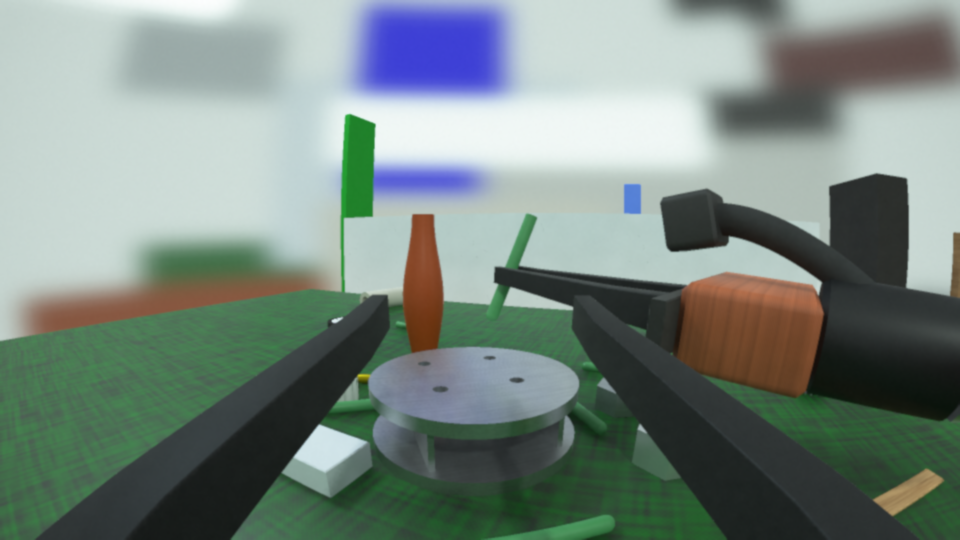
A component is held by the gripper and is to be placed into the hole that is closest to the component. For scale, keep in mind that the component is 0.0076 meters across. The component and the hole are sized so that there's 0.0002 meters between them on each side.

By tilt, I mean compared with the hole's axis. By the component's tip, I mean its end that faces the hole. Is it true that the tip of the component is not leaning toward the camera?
No

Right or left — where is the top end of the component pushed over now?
It is pushed over to the right.

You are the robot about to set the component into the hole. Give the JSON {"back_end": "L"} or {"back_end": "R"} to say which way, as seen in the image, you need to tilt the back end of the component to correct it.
{"back_end": "L"}
